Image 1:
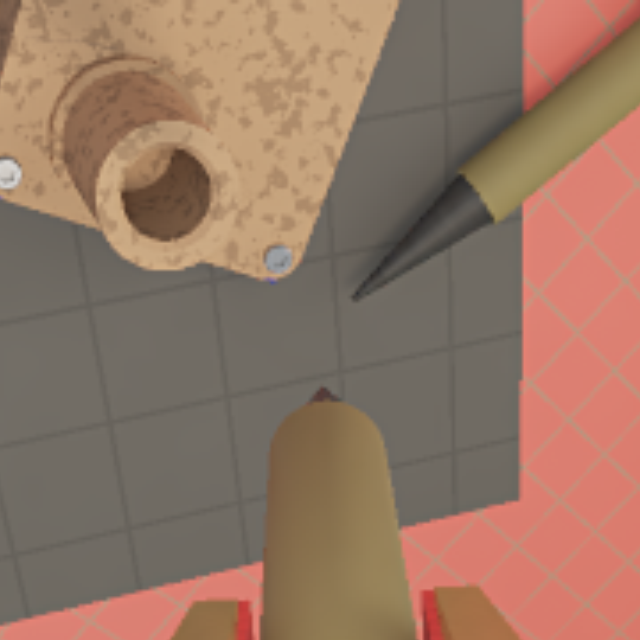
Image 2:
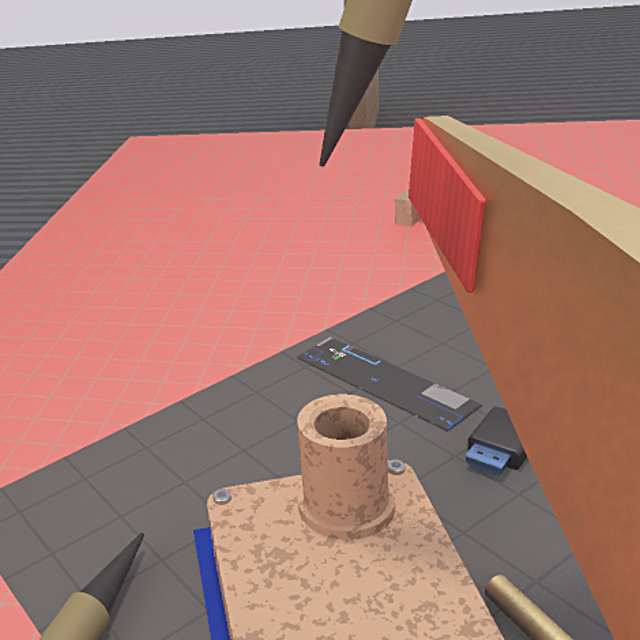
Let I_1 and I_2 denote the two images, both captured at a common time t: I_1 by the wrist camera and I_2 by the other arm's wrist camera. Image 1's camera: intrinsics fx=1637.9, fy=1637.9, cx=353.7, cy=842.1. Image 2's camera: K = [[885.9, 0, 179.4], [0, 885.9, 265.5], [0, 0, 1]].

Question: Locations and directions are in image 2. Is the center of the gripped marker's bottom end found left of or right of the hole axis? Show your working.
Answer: Leading end at [321, 165], hole at [341, 419]
Gap along the axis ≈ 85.2 mm
Pushed straight in, it lands at [336, 422]
Its miss has a component of 4.9 px left
Scale that way ≈ 3.24 px/mm
Offset = 4.9 / 3.24 = 1.5 mm
Answer: Left
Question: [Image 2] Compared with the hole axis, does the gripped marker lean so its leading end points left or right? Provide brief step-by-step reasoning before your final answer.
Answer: Leading end at [321, 165]
30 mm back along its center line: [358, 59]
If it were straight, that would be at [315, 55]
The difference has a component of 43.4 px right
At about 3.98 px/mm, that's 43.4 / 3.98 = 10.9 mm
Its tail end leans asin(10.9 / 30) = 21° that way, so its leading end points left
Answer: Left
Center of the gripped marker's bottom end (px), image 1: [323, 391]
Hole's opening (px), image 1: [168, 197]
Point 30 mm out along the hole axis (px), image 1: [211, 257]
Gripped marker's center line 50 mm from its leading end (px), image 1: [329, 489]
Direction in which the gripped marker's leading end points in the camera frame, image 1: [-0.03, -0.48, 0.88]
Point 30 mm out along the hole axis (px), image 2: [336, 337]
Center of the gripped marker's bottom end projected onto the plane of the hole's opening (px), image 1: [178, 196]
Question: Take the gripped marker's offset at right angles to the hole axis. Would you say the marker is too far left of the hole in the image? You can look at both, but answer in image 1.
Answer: No
